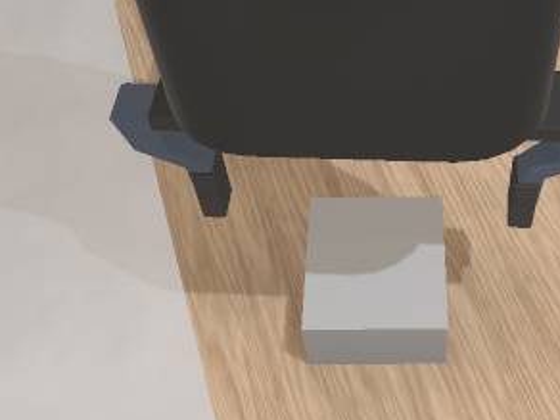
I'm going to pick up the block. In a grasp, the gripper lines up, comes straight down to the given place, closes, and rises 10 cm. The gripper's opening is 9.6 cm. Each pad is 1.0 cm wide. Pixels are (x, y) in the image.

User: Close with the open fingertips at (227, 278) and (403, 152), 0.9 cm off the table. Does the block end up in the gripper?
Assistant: No
